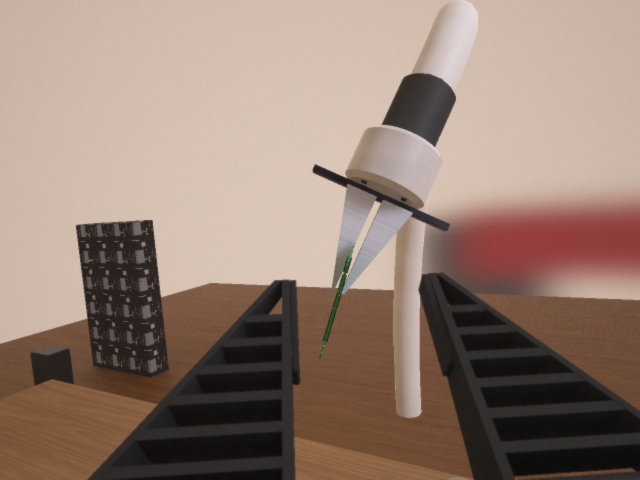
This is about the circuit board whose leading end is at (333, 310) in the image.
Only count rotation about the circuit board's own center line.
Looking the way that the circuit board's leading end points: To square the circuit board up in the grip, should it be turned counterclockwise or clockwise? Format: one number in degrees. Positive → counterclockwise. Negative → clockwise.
8
